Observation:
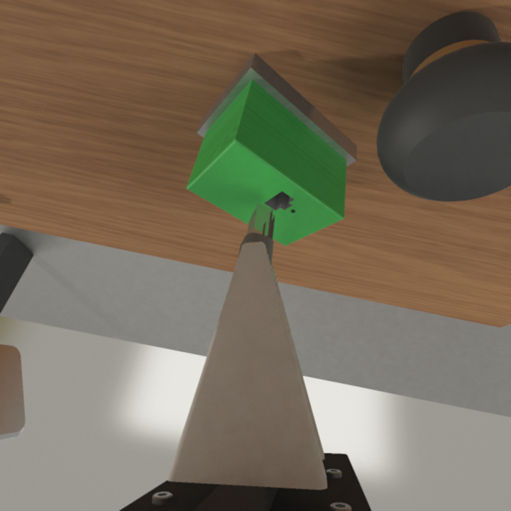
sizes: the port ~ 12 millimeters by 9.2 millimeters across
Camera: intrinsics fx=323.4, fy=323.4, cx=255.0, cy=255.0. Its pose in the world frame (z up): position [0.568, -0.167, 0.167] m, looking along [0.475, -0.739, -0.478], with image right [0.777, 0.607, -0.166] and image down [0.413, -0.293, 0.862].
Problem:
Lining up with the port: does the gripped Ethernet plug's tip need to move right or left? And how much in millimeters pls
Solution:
right, 6.5 mm
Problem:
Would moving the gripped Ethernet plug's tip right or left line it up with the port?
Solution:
right
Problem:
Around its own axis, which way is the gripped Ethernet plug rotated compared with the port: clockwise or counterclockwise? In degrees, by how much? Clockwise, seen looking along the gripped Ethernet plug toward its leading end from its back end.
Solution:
counterclockwise, 20°
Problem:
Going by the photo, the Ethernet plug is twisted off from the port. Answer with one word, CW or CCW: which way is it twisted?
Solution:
CCW
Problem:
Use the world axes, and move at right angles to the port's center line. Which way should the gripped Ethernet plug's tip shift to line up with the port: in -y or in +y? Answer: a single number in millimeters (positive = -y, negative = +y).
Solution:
-3.9
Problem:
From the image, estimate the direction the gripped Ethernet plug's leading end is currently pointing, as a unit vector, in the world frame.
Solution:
[0.01, -0.09, -1.00]
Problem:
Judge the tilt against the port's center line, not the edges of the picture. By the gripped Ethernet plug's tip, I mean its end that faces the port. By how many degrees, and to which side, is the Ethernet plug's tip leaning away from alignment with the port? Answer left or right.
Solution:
3 degrees, left
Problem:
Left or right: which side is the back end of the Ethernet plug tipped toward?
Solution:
Right
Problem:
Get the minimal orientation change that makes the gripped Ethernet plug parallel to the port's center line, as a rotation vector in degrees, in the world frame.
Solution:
[5, 0, 0]
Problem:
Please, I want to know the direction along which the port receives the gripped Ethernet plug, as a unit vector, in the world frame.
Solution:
[0.00, 0.00, -1.00]
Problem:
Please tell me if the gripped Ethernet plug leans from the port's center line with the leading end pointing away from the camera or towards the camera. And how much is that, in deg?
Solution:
away, 5°
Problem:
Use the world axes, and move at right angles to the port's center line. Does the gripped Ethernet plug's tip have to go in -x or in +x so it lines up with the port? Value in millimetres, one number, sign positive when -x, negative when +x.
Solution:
-5.2
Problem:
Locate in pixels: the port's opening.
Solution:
[278, 201]
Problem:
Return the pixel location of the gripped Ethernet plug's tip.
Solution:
[260, 214]
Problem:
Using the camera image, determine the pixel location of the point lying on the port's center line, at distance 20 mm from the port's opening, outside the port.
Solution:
[272, 240]
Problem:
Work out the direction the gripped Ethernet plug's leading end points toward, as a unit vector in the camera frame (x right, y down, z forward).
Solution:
[0.11, -0.83, 0.55]
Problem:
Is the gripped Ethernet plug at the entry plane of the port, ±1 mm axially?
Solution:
no
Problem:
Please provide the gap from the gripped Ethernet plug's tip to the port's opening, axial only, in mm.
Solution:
8.1 mm
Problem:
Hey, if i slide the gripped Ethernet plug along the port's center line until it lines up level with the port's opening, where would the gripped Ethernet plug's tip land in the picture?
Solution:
[263, 199]
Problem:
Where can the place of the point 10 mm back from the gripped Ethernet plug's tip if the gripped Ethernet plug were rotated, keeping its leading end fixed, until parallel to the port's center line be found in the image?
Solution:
[256, 234]
